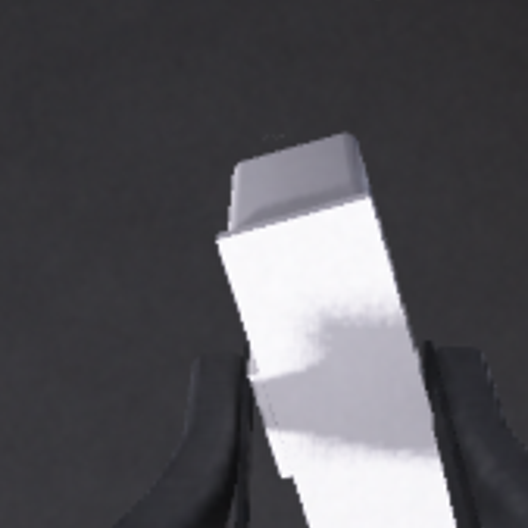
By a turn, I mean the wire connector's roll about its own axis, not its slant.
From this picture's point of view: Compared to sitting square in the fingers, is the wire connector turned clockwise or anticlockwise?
Anticlockwise
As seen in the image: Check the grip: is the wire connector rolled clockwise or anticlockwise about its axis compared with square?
Anticlockwise
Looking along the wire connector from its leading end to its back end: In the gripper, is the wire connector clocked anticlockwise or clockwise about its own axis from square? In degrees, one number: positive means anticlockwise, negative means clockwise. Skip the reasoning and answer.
-15
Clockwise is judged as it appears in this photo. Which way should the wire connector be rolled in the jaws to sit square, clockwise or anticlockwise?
Clockwise
